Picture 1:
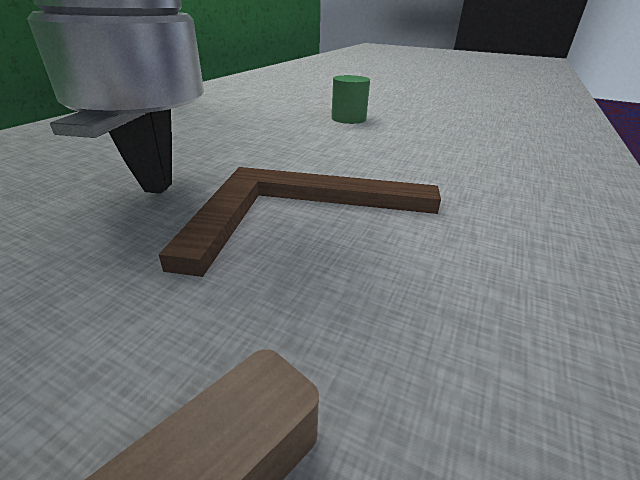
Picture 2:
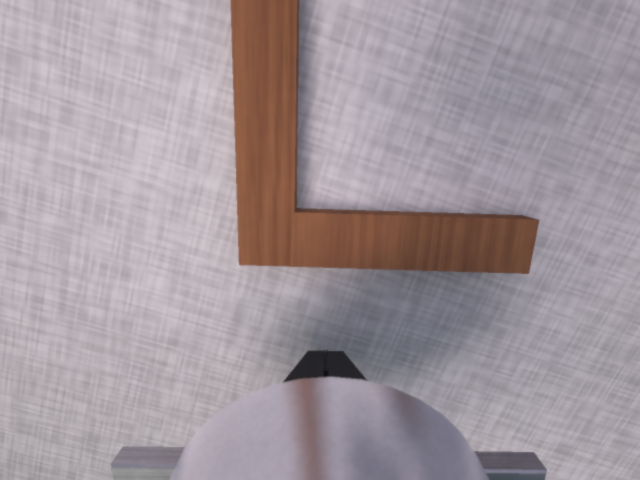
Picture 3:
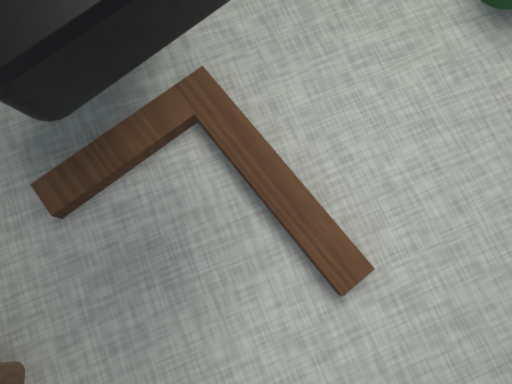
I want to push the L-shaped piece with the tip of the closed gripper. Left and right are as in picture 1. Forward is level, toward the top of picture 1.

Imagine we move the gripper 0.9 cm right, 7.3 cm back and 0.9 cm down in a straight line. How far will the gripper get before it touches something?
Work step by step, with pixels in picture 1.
Path of the gripper's tip: (158, 189) to (128, 267)
Height above the table: 0.4 cm to -0.5 cm
After 3.4 cm, a finger hits the table at (154, 221).
Answer: About 3.4 cm
